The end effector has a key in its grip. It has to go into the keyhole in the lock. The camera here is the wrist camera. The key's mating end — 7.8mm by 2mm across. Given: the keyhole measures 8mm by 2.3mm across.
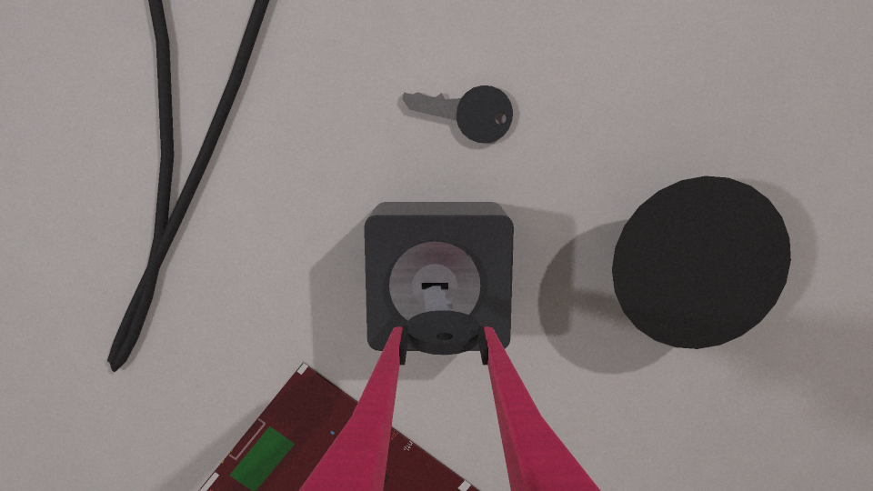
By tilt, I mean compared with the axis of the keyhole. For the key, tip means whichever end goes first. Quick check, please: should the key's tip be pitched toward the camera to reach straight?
No
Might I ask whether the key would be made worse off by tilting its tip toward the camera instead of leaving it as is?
Yes
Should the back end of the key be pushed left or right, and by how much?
Left, 3.4°
